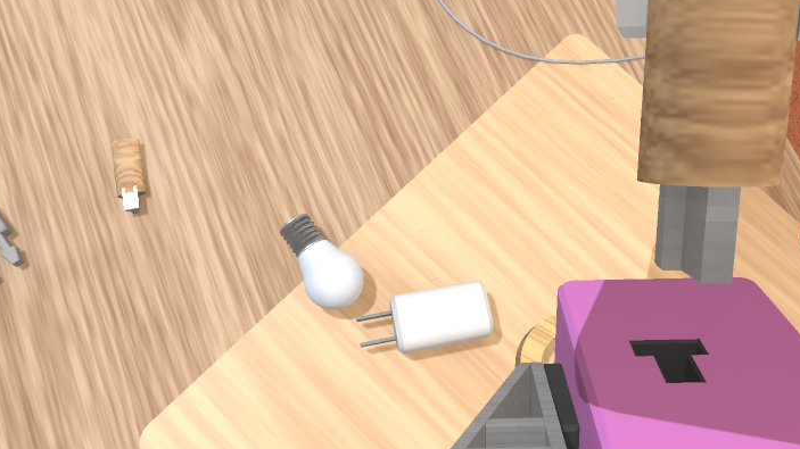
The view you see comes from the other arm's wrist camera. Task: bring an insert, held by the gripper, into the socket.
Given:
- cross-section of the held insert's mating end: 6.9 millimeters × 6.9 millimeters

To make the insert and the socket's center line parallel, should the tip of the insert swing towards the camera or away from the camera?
Away

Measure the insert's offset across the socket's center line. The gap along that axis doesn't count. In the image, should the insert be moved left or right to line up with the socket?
Left

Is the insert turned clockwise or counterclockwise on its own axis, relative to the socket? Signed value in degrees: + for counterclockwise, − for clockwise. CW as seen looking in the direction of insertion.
3

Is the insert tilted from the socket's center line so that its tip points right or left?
Right

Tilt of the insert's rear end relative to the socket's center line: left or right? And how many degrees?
Left, 2°

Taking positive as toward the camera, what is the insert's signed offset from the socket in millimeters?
+3.4 mm

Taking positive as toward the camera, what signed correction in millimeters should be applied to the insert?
-3.4 mm

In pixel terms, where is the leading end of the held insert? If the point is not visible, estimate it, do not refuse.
(701, 274)

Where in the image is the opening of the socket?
(674, 360)

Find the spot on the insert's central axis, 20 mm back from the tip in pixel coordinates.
(719, 60)

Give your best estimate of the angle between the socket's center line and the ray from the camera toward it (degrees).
57°

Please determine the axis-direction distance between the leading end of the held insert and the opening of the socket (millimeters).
12.3 mm

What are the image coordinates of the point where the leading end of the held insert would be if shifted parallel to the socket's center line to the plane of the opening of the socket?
(686, 380)
